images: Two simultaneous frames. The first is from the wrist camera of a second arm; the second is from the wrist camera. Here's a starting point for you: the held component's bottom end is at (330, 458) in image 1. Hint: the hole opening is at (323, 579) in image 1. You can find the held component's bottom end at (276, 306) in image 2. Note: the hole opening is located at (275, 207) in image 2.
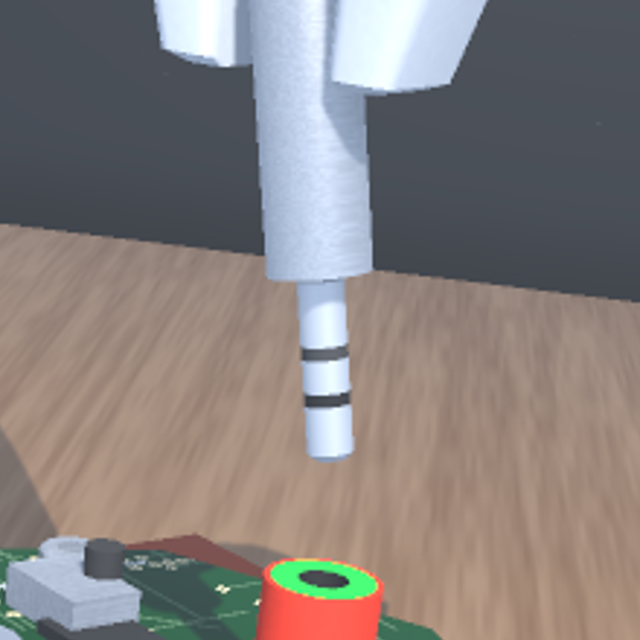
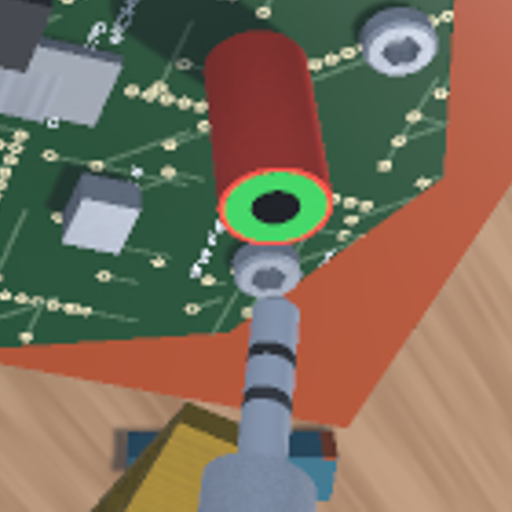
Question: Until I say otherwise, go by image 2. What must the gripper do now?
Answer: Tilt the held component's tail end 12° to the right, pivoting on its tip. Shift the held component 1.0 mm to the right and 0.6 mm further from the camera. Then guide it straight in.
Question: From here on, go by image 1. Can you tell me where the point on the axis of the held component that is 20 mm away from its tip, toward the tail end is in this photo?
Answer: (315, 190)
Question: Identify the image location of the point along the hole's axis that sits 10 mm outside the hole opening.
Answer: (341, 455)
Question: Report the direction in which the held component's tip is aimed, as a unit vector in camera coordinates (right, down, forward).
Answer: [0.09, 0.95, 0.30]
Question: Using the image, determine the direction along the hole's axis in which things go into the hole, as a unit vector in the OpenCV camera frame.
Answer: [-0.09, 0.92, 0.39]
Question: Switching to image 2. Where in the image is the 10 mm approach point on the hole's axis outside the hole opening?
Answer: (291, 316)
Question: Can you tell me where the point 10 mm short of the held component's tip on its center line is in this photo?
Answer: (264, 431)
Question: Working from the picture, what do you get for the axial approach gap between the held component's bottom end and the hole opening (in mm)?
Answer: 9.4
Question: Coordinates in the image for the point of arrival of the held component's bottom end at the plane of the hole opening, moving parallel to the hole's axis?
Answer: (262, 204)
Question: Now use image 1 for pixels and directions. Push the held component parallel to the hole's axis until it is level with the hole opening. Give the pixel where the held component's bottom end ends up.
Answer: (314, 574)
